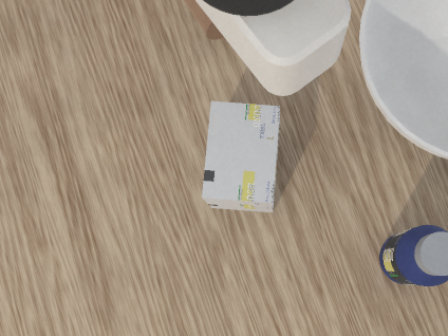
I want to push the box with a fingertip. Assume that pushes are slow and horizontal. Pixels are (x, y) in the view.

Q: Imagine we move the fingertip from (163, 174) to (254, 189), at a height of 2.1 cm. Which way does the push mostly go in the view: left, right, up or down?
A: right

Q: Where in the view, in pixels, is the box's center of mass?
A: (243, 160)

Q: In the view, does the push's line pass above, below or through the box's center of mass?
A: Below it

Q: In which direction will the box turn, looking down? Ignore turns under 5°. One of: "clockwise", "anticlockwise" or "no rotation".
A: anticlockwise
